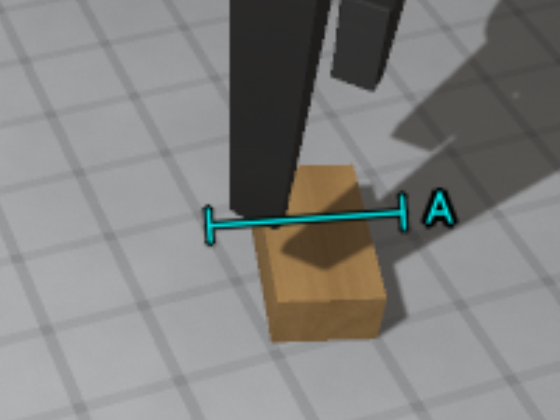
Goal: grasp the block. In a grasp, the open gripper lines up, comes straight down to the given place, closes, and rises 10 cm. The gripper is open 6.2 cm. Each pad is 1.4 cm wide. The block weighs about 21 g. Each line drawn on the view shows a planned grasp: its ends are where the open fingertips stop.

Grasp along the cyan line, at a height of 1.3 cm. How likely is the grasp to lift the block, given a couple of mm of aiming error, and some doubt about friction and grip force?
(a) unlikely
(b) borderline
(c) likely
c
